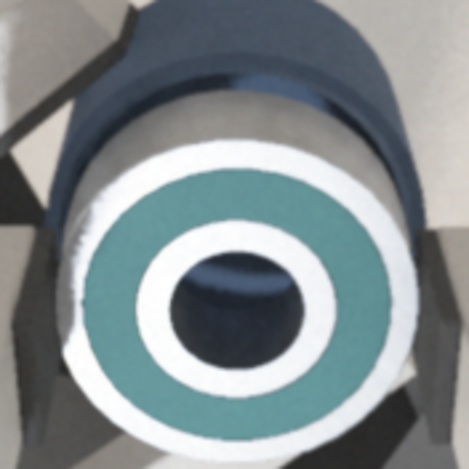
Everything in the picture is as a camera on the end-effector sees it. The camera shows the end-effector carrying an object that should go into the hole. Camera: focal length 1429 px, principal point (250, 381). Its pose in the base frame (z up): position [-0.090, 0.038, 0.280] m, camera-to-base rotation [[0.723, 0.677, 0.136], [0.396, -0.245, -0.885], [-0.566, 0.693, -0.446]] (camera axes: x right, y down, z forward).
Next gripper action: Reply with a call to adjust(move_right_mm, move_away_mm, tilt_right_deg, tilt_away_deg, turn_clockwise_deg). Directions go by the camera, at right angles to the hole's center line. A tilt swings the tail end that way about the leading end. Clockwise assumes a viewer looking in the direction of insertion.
adjust(0.0, 0.0, 0, 0, 0)

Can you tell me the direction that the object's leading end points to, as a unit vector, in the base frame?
[-0.24, -0.64, -0.73]

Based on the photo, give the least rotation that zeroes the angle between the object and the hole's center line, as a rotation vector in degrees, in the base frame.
[0, 0, 0]
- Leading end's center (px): (236, 253)
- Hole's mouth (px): (236, 238)
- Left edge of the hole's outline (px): (67, 239)
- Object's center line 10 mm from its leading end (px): (236, 297)
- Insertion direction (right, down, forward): [-0.01, -0.52, 0.86]
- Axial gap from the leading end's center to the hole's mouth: 4 mm
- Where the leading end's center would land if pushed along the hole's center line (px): (236, 238)
